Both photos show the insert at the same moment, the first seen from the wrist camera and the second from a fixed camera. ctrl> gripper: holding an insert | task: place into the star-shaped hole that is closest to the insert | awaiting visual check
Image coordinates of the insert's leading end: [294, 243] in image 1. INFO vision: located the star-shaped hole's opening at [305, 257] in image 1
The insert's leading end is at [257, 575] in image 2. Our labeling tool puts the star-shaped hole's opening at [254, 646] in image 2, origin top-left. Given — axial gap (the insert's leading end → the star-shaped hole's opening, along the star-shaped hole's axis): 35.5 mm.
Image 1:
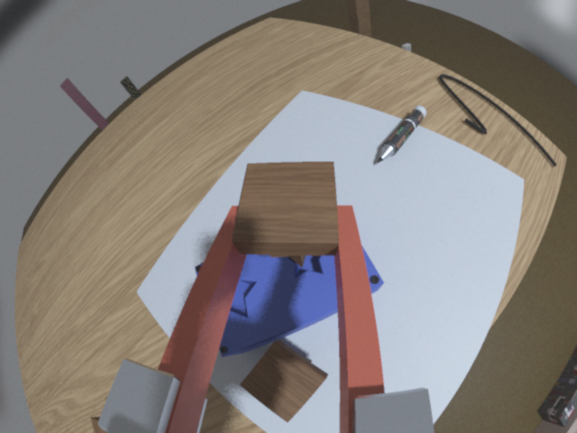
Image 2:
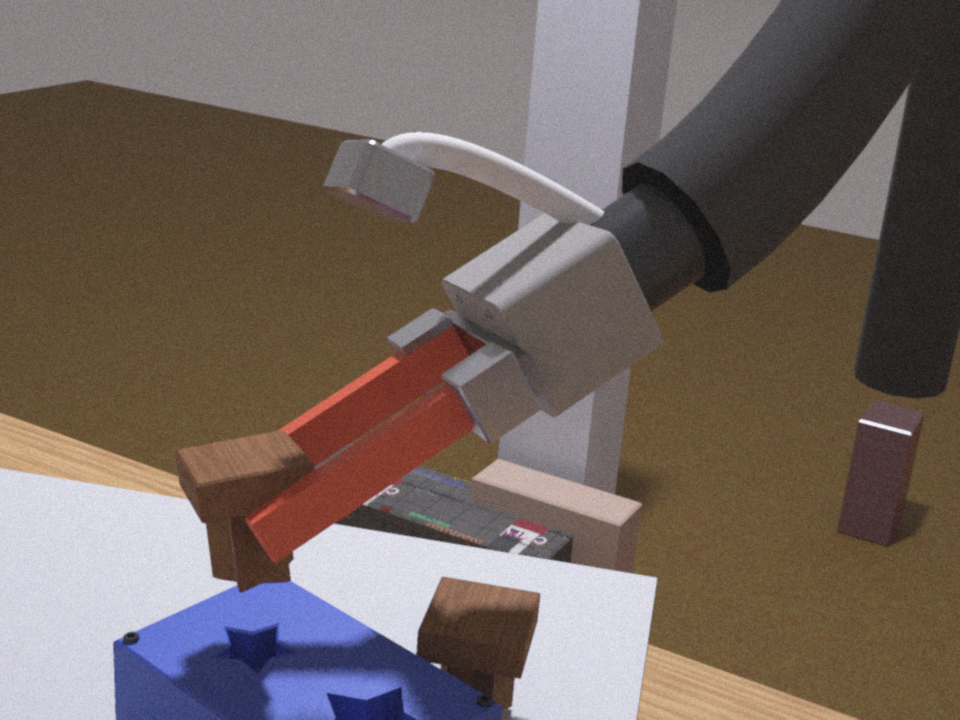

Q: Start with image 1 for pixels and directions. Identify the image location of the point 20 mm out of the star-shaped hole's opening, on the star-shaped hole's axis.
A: [301, 249]
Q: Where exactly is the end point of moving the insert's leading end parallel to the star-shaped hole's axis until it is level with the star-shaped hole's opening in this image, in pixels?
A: [304, 258]
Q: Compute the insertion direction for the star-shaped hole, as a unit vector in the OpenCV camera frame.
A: [0.24, 0.43, 0.87]
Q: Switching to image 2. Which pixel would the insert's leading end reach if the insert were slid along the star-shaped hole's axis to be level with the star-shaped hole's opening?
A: [256, 647]
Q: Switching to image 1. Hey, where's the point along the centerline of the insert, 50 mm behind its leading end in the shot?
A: [287, 200]
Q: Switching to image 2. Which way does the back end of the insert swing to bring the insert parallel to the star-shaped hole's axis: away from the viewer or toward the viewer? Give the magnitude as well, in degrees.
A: toward, 7°
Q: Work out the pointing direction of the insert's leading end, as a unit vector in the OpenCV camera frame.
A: [0.06, 0.96, 0.28]
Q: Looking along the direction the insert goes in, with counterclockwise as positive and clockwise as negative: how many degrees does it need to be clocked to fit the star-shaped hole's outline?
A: 26°
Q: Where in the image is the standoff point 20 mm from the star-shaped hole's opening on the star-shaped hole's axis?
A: [254, 606]
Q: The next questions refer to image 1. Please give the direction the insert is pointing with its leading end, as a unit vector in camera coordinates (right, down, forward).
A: [0.09, 0.52, 0.85]
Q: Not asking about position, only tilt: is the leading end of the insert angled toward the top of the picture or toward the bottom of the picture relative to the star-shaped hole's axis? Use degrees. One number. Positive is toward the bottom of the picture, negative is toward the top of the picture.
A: 5
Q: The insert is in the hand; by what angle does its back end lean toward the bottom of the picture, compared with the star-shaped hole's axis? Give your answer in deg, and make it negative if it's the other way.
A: -5
